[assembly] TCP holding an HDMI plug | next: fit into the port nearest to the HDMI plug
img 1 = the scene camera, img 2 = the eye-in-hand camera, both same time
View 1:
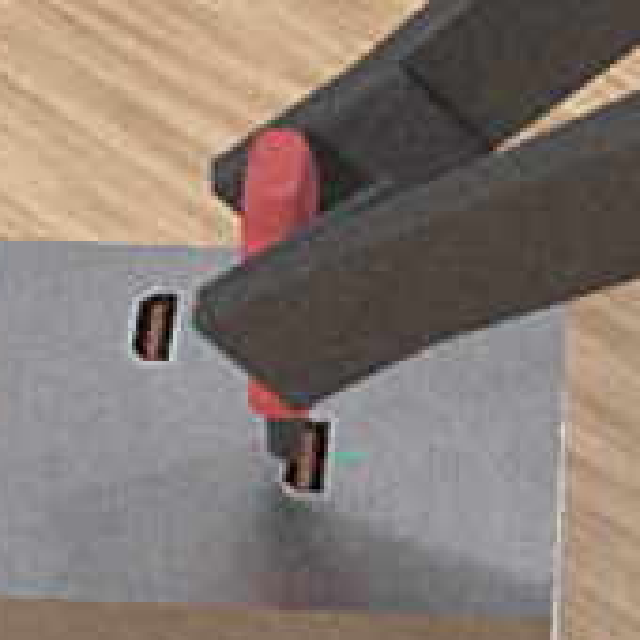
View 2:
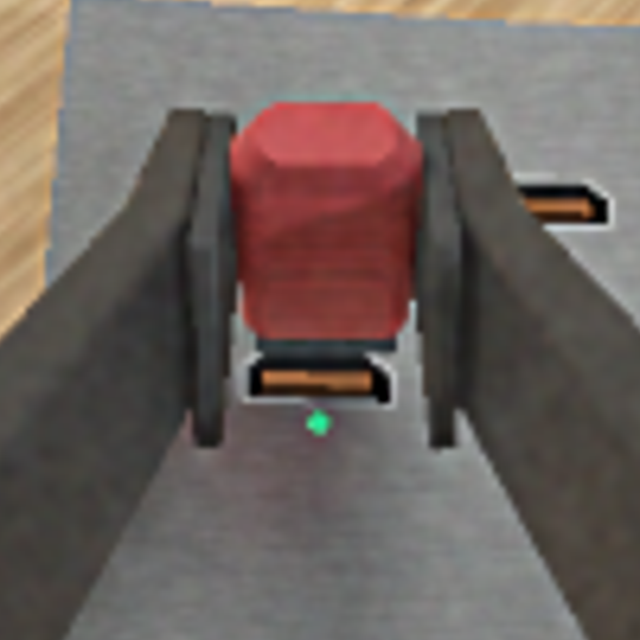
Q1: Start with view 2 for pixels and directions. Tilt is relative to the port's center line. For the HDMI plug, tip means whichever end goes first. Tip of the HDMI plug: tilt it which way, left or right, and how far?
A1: 7° to the left
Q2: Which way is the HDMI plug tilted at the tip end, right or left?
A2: Right
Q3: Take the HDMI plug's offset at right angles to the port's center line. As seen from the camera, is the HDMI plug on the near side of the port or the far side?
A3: far
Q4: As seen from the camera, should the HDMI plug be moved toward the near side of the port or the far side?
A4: near
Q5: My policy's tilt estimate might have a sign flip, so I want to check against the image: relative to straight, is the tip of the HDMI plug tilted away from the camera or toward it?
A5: The tip is tilted away from the camera.
